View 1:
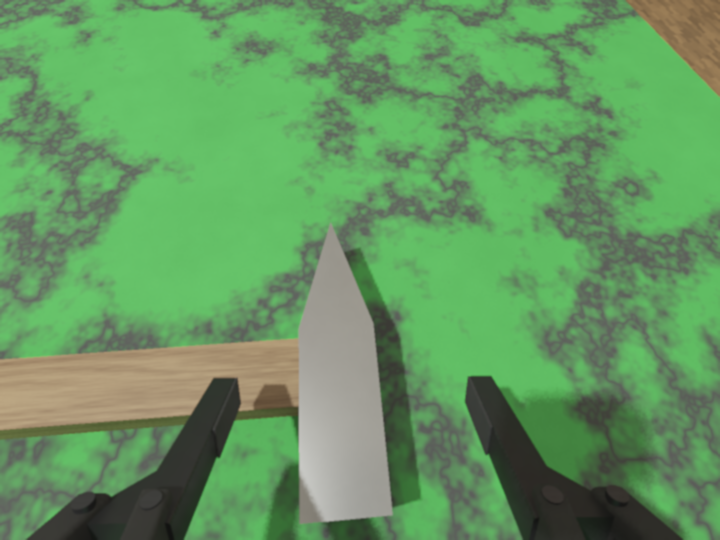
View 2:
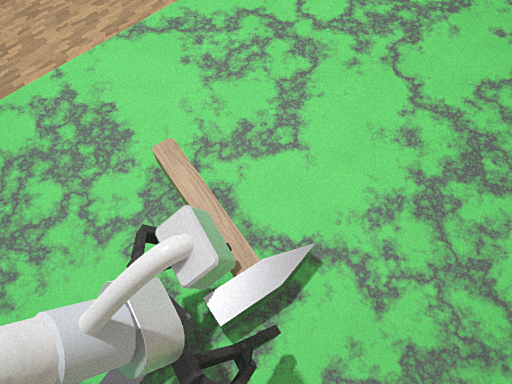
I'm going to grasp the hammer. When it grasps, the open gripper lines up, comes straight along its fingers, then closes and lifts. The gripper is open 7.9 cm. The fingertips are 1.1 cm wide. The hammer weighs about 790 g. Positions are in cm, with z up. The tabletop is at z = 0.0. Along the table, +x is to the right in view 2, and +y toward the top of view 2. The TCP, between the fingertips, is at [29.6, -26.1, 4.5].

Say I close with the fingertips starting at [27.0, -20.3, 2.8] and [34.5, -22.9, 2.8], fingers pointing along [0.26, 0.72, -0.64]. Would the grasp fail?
Yes
